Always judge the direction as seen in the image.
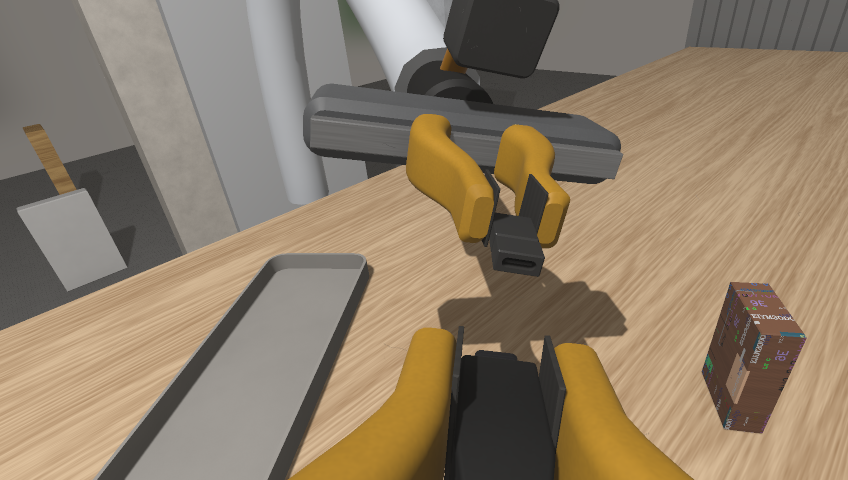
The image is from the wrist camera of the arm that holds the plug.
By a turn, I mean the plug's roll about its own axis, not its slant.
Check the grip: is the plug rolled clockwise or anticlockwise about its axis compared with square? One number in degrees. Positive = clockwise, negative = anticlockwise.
0
